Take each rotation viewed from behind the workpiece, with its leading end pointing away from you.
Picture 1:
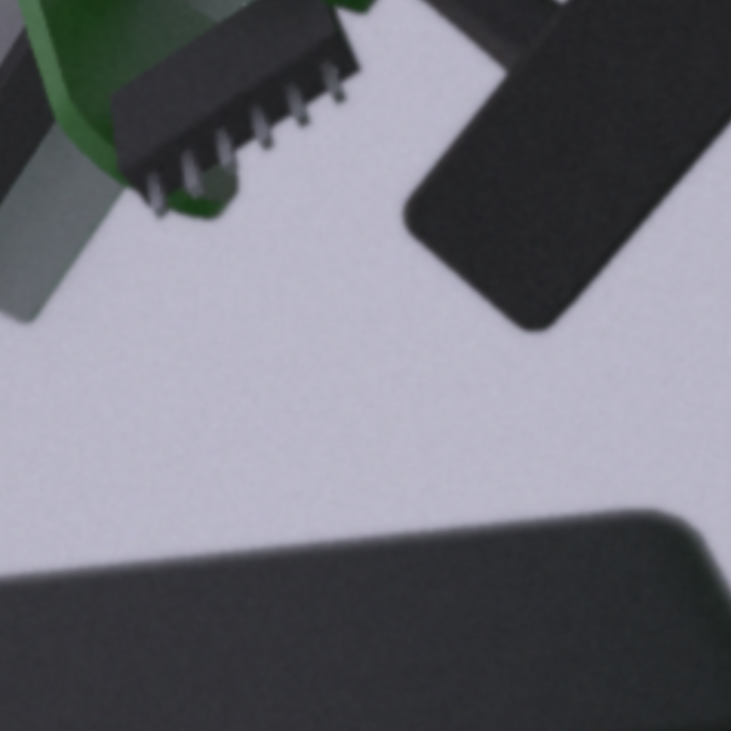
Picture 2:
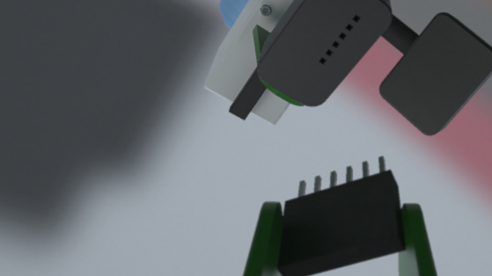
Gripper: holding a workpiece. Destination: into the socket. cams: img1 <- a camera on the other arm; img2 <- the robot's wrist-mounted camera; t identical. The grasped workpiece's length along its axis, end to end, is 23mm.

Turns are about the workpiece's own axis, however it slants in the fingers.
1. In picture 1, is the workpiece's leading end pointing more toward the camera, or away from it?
toward

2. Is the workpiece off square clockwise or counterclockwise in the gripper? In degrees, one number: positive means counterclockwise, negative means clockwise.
+23

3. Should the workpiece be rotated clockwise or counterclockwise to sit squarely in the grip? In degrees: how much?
clockwise, 23°
